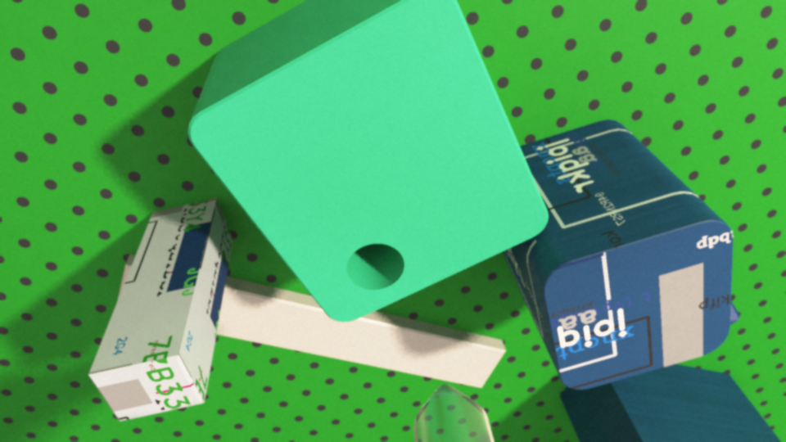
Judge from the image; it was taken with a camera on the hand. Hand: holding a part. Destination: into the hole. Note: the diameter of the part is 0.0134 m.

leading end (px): (445, 391)
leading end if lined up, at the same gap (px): (394, 389)

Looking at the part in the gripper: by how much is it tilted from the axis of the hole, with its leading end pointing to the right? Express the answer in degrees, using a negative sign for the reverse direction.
3

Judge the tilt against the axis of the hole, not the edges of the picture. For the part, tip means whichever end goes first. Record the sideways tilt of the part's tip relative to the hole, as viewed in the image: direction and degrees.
Right, 3°

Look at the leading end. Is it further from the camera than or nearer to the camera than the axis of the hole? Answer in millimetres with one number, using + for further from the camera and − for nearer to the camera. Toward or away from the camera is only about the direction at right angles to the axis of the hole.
3

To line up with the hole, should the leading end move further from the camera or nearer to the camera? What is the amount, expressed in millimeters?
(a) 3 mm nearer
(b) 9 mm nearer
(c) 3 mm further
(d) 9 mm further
a
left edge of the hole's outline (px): (347, 273)
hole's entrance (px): (375, 267)
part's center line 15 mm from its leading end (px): (452, 438)
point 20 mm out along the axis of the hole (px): (384, 322)
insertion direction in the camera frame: [-0.12, -0.54, 0.83]
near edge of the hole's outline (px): (370, 244)
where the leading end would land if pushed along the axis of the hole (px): (415, 270)

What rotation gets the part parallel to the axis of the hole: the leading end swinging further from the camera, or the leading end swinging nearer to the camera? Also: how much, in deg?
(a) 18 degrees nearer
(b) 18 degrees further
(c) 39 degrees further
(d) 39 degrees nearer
a

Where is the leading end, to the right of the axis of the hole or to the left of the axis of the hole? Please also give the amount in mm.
right, 10 mm
